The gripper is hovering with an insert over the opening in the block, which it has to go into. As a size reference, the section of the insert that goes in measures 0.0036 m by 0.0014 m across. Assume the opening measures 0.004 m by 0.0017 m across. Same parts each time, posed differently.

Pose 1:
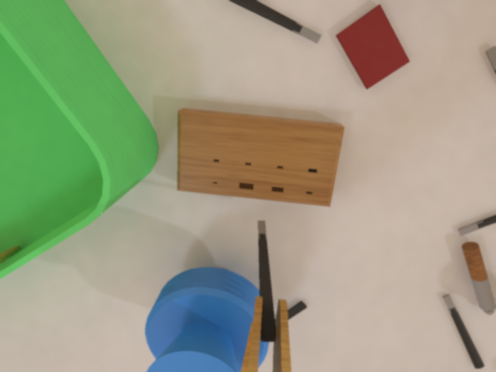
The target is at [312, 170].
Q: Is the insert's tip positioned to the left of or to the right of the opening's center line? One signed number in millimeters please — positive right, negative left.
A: -25.2
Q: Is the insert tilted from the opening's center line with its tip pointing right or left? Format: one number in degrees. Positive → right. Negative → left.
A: -3.5
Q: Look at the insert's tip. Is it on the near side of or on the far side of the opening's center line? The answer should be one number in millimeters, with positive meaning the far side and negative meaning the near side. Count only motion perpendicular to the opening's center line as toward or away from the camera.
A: 23.3
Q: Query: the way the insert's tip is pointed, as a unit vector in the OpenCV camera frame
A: [-0.03, -0.62, 0.78]

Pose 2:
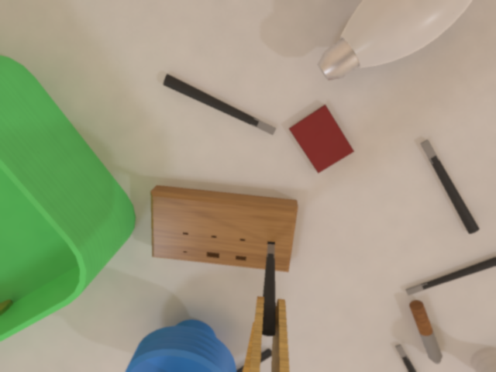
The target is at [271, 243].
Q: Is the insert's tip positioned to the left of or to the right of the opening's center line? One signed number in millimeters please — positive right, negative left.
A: 0.0
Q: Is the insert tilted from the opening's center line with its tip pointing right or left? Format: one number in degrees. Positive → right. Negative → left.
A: 0.0
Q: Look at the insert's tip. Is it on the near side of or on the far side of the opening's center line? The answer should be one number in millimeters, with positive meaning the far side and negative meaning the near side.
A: 0.0
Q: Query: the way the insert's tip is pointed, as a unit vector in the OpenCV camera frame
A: [0.06, -0.33, 0.94]

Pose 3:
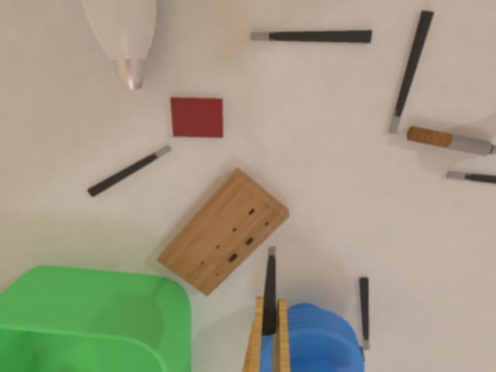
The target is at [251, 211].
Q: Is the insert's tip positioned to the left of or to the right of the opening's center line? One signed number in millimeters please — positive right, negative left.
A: 12.4
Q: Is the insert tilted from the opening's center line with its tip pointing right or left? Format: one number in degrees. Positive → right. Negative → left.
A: 1.2
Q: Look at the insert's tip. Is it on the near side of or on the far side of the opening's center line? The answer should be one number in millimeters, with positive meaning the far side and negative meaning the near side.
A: 10.9
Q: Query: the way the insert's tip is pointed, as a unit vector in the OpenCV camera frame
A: [0.07, -0.31, 0.95]

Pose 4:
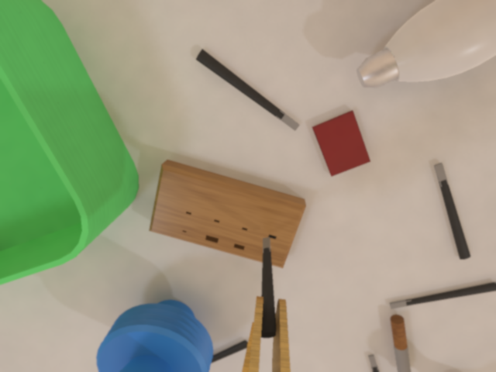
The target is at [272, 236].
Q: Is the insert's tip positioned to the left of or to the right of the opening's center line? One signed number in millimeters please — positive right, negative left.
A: -2.9
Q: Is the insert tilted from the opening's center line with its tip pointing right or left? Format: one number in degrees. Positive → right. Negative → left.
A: -2.7
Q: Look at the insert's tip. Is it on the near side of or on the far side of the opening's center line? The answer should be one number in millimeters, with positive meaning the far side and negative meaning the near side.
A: -1.0
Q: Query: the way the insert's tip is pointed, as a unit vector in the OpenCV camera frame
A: [0.02, -0.41, 0.91]

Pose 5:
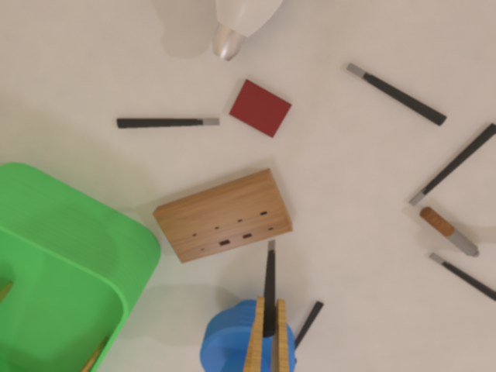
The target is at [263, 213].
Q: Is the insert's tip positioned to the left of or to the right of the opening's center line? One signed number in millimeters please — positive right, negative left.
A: 5.7
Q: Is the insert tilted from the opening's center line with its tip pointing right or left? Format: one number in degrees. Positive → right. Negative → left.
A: -0.3
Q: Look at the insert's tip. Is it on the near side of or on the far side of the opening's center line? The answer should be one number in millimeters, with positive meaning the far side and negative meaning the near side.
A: 2.2
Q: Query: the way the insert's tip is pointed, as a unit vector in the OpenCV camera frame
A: [0.07, -0.38, 0.92]

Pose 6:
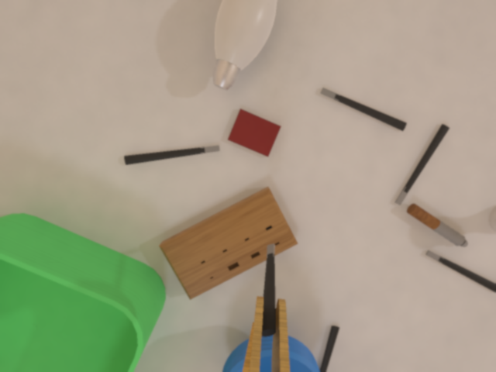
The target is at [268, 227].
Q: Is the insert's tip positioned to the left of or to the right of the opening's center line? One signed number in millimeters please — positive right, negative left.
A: -2.0
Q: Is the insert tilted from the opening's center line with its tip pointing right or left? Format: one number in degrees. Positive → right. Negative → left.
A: 10.5
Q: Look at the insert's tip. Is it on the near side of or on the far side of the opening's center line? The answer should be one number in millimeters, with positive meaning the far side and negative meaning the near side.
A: 0.7
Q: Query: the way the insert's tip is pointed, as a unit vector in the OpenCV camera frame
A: [0.06, -0.33, 0.94]

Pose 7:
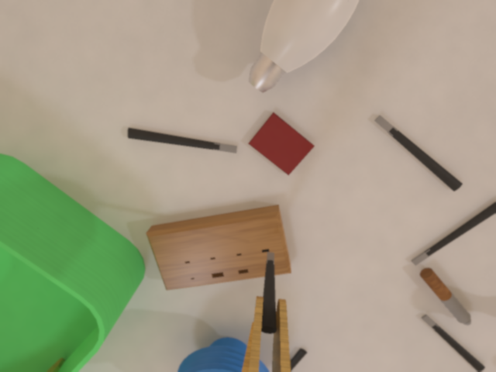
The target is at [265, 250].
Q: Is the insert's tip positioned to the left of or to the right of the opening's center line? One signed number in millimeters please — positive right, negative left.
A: 2.7
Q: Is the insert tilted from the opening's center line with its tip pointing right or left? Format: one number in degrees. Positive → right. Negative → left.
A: -0.1
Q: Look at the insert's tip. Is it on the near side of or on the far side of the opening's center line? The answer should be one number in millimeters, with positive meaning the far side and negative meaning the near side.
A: -4.0
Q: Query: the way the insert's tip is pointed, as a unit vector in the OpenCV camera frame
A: [0.06, -0.23, 0.97]

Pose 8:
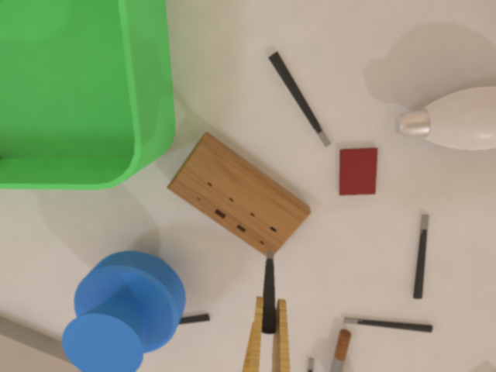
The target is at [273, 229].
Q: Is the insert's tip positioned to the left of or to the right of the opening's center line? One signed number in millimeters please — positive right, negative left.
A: -1.4
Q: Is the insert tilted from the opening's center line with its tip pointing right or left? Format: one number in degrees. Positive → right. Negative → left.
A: -0.3
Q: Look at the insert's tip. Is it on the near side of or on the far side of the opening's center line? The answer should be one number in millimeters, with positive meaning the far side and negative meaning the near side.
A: 1.6
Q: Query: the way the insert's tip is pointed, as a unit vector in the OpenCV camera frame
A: [0.05, -0.25, 0.97]
